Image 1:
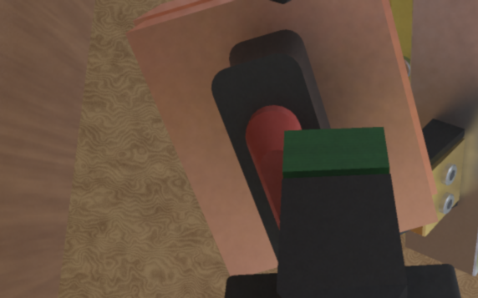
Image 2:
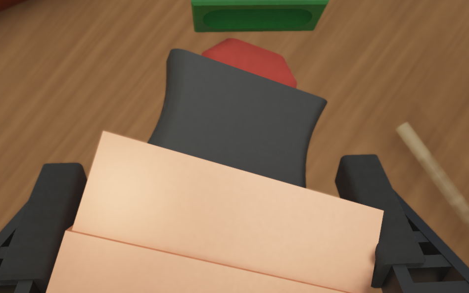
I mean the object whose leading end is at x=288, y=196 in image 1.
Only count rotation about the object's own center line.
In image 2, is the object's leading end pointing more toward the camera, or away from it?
away

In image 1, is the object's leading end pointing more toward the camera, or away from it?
toward

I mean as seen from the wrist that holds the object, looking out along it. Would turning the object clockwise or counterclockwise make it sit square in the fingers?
counterclockwise
